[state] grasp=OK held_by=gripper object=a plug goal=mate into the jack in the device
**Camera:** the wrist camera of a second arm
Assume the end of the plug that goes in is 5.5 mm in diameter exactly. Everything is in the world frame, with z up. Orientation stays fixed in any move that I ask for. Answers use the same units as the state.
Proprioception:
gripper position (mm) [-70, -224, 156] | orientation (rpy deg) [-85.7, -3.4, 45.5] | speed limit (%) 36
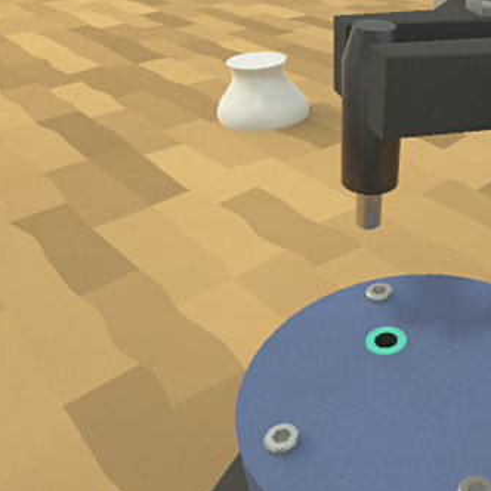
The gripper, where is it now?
[-70, -224, 156]
